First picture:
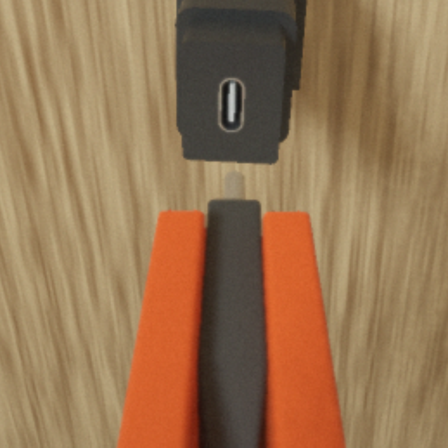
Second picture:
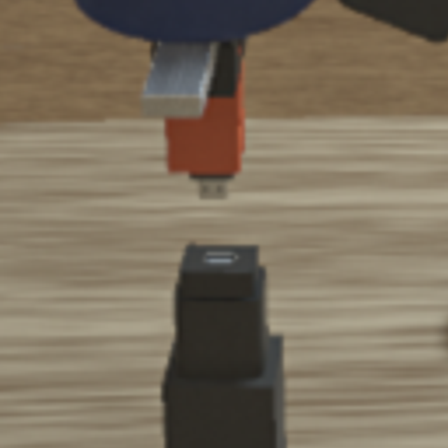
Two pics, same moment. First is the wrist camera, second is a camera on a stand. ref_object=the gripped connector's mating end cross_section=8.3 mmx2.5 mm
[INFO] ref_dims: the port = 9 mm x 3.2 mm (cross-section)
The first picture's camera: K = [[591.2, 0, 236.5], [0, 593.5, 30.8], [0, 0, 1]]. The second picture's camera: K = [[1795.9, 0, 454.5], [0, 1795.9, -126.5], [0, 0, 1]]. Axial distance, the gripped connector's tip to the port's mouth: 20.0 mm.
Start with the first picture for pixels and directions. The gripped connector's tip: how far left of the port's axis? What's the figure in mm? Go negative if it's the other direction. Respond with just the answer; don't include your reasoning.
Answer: -1.5

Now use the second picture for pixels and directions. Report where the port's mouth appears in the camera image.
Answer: (219, 257)

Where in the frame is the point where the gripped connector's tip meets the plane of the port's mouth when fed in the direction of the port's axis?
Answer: (216, 260)

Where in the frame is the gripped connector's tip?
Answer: (213, 197)

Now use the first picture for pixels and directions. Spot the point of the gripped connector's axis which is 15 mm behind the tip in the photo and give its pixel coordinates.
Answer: (233, 299)

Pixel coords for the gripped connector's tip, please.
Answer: (234, 197)

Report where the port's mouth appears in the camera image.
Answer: (231, 105)

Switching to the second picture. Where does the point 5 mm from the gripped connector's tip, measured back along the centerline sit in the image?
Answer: (212, 181)

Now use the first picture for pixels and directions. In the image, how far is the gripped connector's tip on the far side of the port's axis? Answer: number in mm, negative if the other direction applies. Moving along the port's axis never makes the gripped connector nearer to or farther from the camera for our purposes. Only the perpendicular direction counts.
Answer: +0.6

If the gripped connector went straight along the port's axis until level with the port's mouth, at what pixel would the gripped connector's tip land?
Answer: (241, 109)

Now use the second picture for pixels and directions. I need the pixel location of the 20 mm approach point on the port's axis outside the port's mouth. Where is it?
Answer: (216, 194)

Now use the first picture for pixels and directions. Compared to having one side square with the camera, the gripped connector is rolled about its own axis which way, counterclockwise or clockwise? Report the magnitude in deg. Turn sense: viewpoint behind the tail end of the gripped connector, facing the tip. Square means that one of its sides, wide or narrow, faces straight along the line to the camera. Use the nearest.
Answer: 0 deg

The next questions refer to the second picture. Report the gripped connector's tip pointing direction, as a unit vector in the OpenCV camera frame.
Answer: [-0.01, 0.94, 0.35]

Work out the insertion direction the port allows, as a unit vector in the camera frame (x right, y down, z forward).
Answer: [0.00, 0.95, 0.31]

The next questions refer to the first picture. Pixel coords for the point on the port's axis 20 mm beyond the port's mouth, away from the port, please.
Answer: (222, 192)

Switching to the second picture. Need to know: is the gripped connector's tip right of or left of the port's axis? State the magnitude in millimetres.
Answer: 0.9 mm left

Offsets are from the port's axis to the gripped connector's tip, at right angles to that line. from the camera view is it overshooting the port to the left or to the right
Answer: to the left

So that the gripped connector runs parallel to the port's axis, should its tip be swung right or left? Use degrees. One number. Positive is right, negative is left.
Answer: 0
